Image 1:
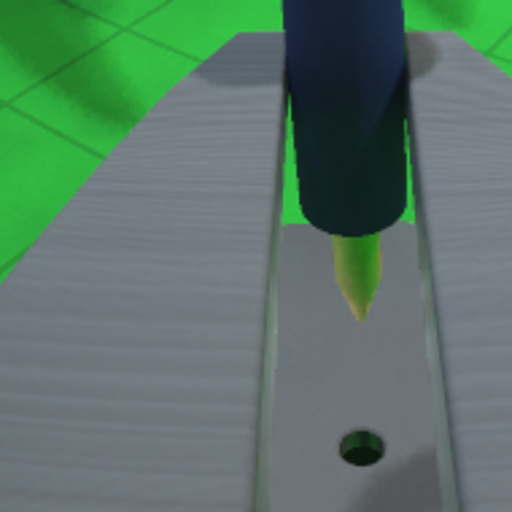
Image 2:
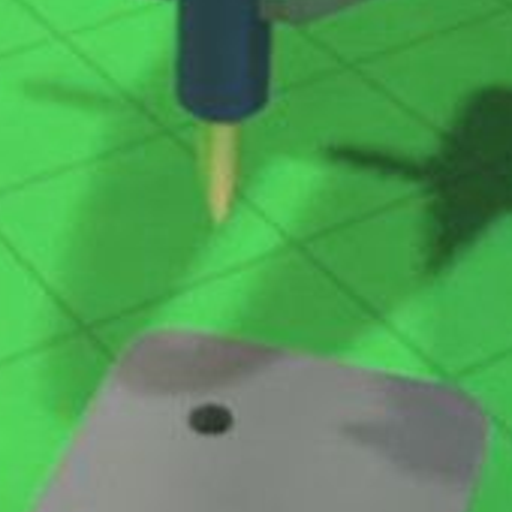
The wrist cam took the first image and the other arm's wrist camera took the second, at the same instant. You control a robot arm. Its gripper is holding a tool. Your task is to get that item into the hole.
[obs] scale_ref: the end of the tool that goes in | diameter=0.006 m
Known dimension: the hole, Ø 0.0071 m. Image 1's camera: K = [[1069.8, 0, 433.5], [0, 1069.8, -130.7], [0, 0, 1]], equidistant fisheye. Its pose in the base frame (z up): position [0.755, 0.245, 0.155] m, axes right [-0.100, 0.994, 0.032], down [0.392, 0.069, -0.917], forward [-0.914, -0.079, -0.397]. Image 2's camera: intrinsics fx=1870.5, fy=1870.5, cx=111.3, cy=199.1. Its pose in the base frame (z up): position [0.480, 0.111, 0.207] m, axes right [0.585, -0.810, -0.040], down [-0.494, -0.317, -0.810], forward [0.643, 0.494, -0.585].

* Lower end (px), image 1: [361, 320]
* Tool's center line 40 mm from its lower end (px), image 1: [346, 76]
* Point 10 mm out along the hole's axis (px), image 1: [360, 408]
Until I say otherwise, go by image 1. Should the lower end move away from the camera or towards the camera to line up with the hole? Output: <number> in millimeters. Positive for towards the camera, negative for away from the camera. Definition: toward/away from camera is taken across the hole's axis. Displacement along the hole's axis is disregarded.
-3.6
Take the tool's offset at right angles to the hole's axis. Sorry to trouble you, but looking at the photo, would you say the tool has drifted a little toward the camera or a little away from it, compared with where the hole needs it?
toward
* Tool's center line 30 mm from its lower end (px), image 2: [224, 42]
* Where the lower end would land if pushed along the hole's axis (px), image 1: [363, 464]
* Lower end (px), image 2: [217, 222]
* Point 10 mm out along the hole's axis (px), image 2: [210, 367]
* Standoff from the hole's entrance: 34.2 mm
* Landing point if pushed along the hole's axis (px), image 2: [219, 402]
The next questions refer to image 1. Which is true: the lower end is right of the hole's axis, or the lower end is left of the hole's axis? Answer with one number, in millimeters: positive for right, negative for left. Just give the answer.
+0.3
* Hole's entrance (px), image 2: [211, 417]
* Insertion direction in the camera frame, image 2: [0.04, 0.81, 0.59]
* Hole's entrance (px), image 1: [361, 446]
